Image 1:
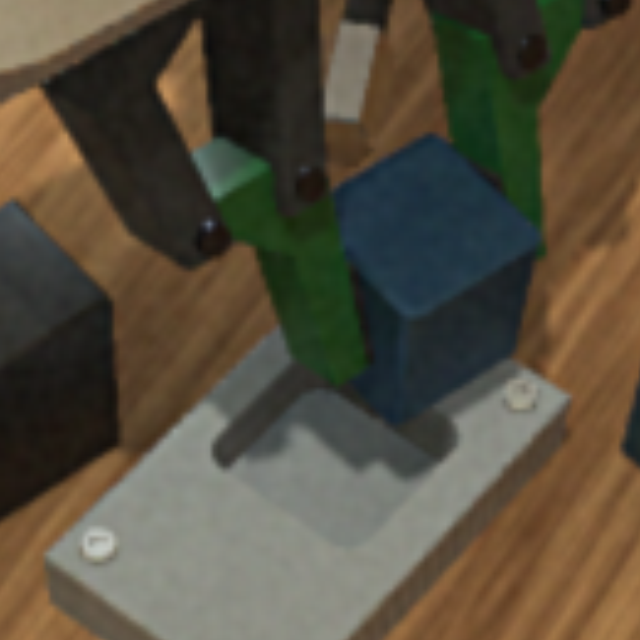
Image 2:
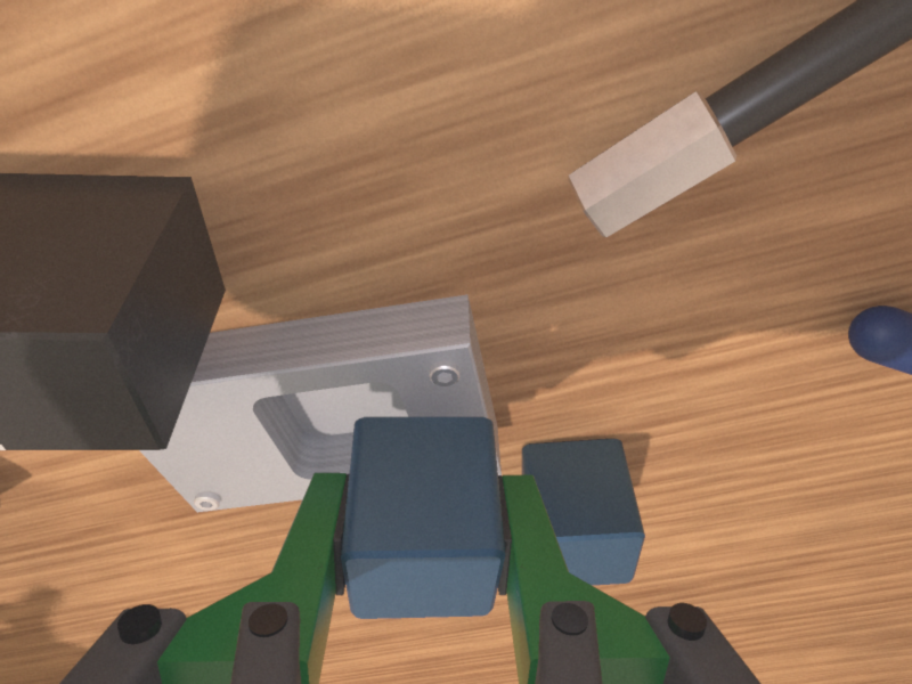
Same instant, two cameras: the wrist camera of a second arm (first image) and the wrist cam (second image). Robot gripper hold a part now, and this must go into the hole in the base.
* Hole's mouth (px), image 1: [335, 442]
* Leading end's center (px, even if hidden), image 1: [405, 337]
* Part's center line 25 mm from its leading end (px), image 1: [422, 221]
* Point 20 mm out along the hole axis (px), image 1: [342, 357]
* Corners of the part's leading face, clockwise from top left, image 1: [296, 324], [415, 252], [514, 351], [394, 427]
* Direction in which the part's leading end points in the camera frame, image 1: [-0.03, 0.45, 0.89]
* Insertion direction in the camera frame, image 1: [-0.01, 0.45, 0.89]
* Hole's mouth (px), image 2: [342, 435]
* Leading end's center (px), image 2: [423, 453]
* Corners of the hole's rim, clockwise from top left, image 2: [245, 400], [394, 379], [427, 466], [299, 481]
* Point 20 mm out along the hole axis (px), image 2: [329, 529]
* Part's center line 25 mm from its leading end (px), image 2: [423, 587]
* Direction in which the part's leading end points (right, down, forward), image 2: [-0.05, -0.72, 0.70]
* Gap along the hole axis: 7.2 mm
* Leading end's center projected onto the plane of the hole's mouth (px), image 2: [424, 422]
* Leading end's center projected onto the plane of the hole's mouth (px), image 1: [401, 368]
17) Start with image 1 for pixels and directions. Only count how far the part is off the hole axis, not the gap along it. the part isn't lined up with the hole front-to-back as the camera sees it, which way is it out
back, away from the camera
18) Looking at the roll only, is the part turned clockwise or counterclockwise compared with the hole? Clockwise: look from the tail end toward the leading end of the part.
Clockwise
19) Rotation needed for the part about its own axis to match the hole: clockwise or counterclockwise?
Counterclockwise
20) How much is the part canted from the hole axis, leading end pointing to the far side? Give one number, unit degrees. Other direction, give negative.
0
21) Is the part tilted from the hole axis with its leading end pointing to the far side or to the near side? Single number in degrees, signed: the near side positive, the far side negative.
0
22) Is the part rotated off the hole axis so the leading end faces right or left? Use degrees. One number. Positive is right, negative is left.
-1
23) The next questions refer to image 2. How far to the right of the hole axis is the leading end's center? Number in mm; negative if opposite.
15.5
